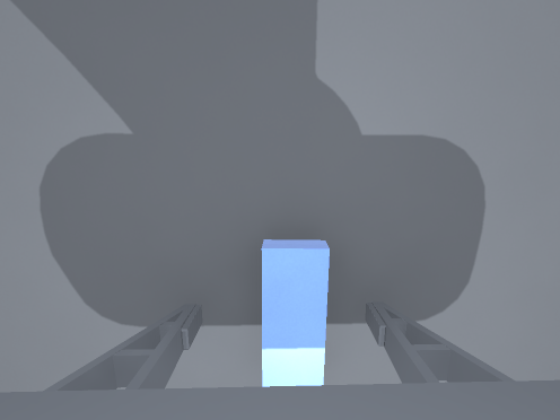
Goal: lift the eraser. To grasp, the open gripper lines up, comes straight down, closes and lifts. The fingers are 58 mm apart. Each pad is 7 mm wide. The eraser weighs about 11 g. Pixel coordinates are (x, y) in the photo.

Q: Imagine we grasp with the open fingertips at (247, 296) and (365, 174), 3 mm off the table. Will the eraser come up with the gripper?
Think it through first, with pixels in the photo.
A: Way in: clear.
The fingers overlap it by 9 mm from their tips.
They only catch its edge, so the first finger pushes it aside.
Answer: No.
